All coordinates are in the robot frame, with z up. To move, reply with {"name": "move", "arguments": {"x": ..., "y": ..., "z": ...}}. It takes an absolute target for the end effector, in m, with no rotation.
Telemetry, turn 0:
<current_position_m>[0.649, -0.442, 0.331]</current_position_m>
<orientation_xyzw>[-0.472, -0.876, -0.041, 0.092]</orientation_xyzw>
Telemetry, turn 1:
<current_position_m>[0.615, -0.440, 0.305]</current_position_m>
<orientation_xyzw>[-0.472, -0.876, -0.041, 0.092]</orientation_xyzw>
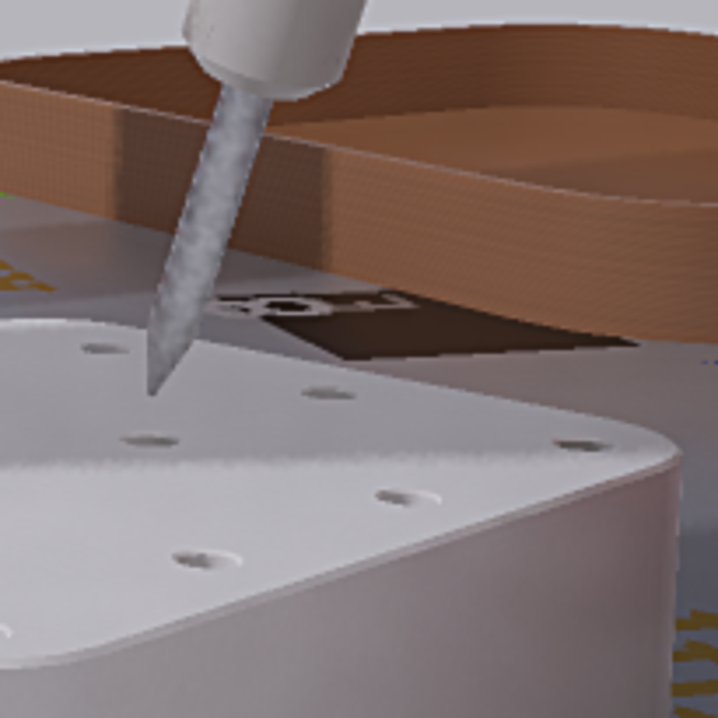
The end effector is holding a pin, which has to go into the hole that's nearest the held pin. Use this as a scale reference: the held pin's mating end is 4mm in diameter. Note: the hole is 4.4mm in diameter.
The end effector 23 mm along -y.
{"name": "move", "arguments": {"x": 0.615, "y": -0.463, "z": 0.305}}
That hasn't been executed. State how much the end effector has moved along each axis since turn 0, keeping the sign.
[-0.034, 0.002, -0.026]
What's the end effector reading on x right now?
0.615
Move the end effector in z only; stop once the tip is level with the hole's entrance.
{"name": "move", "arguments": {"x": 0.615, "y": -0.440, "z": 0.301}}
